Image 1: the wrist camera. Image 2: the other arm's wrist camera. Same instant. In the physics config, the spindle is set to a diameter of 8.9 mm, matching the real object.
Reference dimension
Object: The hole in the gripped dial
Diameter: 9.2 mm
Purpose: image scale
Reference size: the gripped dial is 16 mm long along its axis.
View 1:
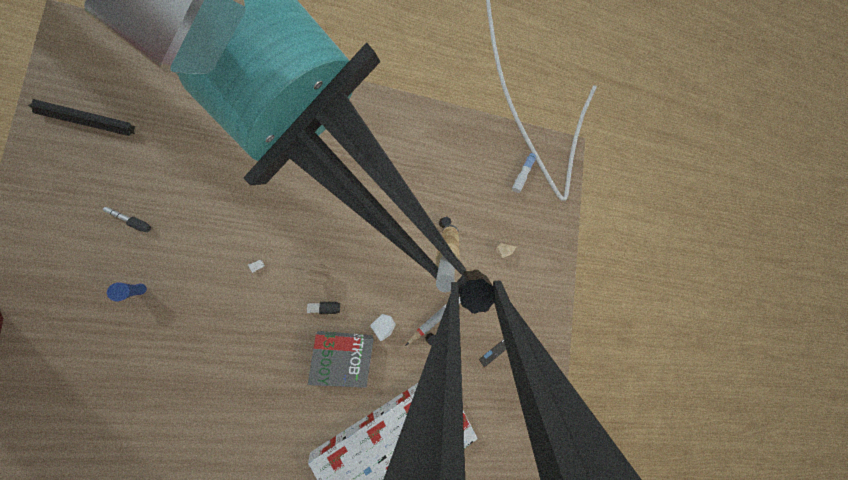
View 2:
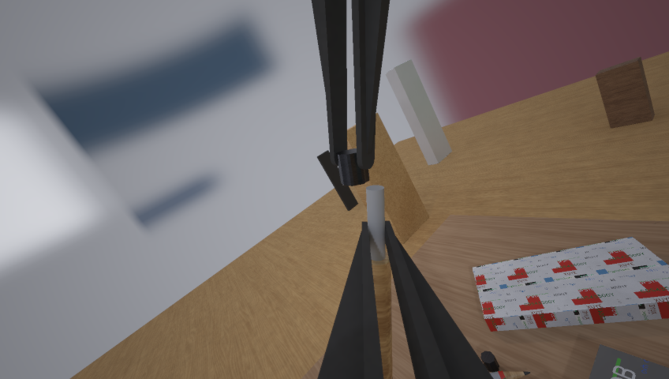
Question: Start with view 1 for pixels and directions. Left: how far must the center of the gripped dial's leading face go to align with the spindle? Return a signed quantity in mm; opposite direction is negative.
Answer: 13.1

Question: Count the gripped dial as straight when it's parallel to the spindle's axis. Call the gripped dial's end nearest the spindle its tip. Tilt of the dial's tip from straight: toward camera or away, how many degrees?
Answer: Away, 3°

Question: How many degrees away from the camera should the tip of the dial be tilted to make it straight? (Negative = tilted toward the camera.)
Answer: -3°

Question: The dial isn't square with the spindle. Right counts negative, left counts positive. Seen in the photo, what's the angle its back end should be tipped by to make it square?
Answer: 3°

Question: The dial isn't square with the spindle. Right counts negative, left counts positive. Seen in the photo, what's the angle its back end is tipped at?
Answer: -3°
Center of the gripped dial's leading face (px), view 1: (473, 285)
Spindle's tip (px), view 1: (445, 283)
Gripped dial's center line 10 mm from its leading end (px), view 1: (475, 291)
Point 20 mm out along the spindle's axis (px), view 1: (443, 299)
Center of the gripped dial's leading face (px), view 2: (355, 181)
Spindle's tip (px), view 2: (375, 187)
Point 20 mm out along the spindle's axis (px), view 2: (373, 147)
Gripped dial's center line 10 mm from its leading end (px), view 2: (352, 163)
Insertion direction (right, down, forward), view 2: [0.08, 0.95, 0.31]
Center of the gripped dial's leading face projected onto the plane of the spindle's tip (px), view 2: (355, 183)
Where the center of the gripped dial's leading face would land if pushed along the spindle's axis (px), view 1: (473, 284)

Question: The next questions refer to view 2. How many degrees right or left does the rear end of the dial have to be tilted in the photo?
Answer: 5° right.

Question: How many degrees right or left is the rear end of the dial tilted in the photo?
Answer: 5° left.
